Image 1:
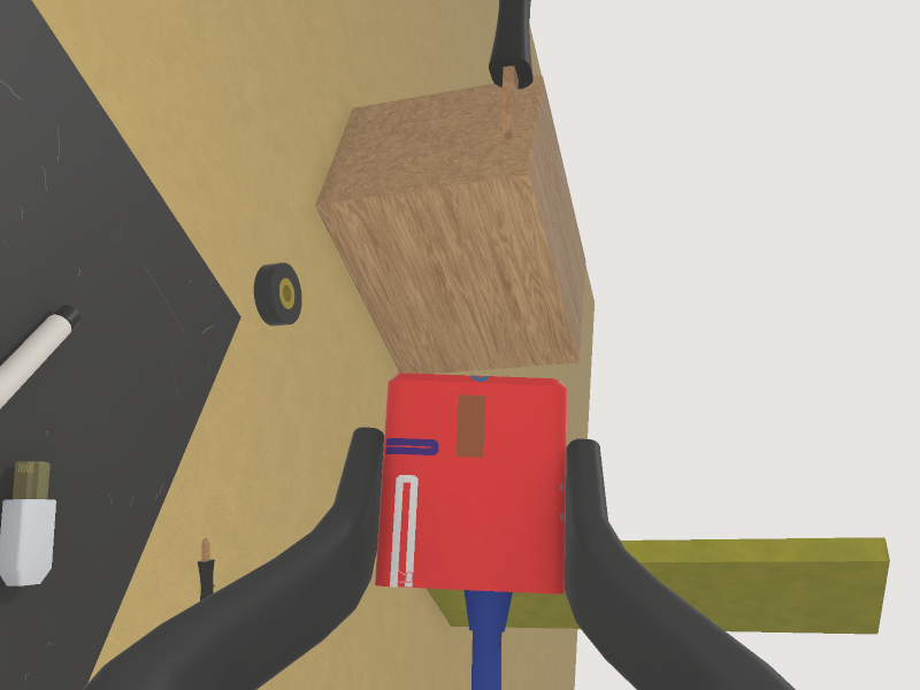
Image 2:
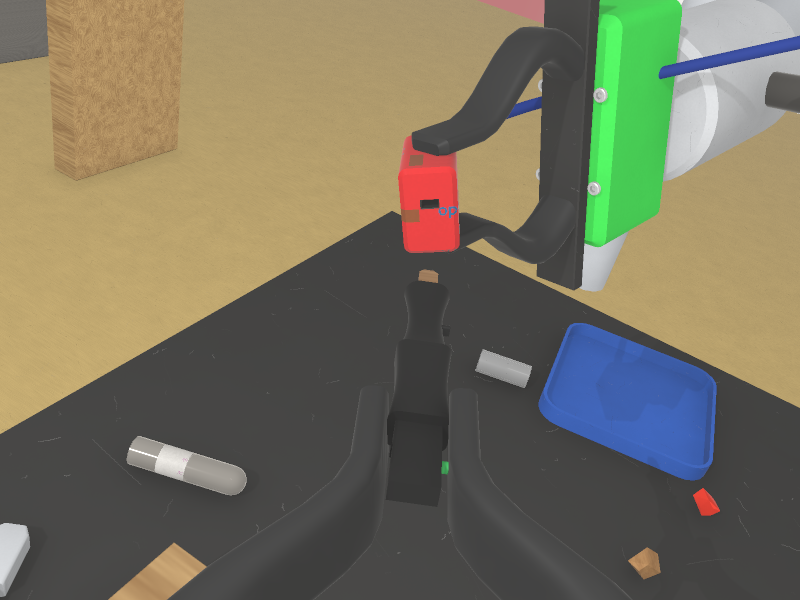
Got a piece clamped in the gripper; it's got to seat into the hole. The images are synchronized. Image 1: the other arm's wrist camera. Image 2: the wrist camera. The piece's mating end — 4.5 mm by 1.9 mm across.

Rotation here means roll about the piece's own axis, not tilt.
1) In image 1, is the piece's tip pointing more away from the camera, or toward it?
Toward
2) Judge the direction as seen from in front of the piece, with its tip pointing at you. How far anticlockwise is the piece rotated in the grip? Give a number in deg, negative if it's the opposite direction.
7
